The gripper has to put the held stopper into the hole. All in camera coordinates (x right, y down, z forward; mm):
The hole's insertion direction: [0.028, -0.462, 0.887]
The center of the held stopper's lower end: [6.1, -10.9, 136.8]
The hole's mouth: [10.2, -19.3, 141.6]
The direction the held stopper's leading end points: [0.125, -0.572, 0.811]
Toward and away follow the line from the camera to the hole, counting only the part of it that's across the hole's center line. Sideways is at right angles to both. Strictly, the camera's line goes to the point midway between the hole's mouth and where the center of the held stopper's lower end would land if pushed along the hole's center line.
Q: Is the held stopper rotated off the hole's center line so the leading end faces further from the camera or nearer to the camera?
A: nearer

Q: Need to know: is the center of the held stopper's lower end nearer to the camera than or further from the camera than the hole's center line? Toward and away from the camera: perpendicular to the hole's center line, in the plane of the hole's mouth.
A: further

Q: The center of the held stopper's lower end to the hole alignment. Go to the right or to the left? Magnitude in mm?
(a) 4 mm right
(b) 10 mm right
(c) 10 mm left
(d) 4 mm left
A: a

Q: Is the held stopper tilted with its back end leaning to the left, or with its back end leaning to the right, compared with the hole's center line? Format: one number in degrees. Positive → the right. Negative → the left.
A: -6
